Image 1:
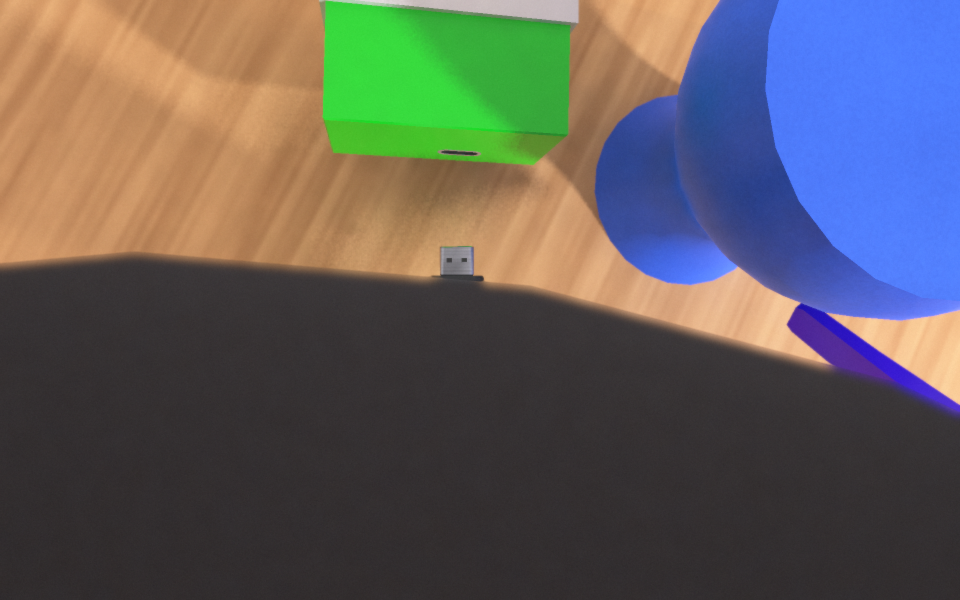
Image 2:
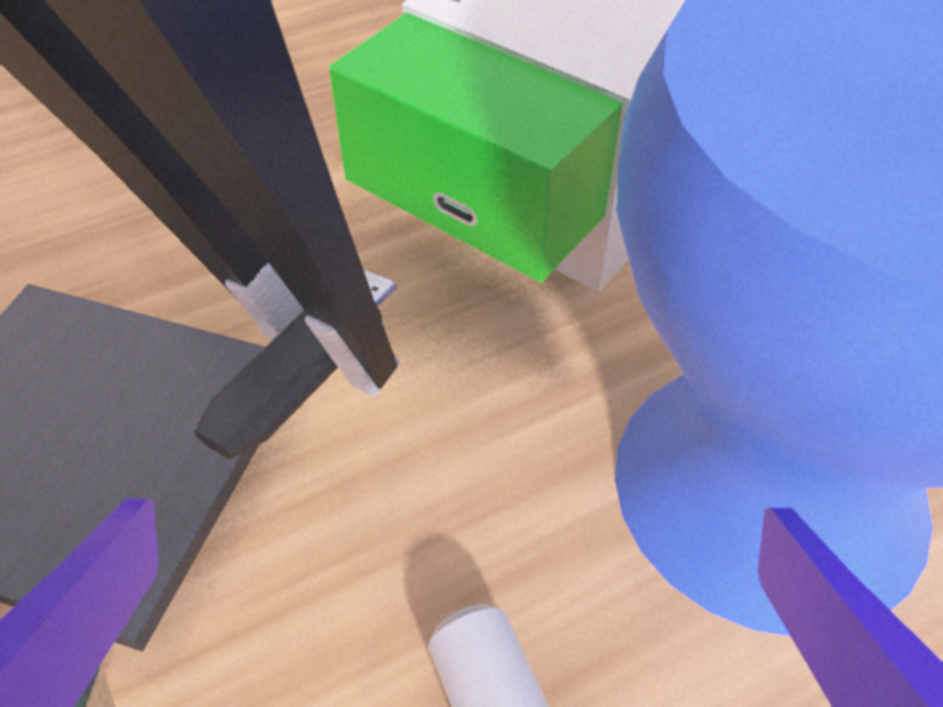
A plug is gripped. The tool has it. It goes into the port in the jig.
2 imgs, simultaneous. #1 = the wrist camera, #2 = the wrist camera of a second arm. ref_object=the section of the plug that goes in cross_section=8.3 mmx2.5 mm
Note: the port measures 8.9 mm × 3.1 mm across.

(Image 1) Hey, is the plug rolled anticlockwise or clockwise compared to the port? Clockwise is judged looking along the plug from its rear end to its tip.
anticlockwise
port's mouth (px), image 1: (459, 152)
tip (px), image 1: (456, 246)
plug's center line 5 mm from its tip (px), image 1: (456, 267)
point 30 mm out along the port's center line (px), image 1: (456, 277)
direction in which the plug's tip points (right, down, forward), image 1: [0.00, -1.00, -0.02]
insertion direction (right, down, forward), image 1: [0.02, -1.00, 0.02]
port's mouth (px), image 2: (454, 209)
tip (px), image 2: (380, 279)
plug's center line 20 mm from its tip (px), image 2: (308, 350)
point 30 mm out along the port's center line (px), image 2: (352, 300)
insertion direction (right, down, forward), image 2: [0.60, -0.62, 0.50]
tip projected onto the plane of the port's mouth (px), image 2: (454, 212)
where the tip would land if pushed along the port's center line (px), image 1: (458, 153)
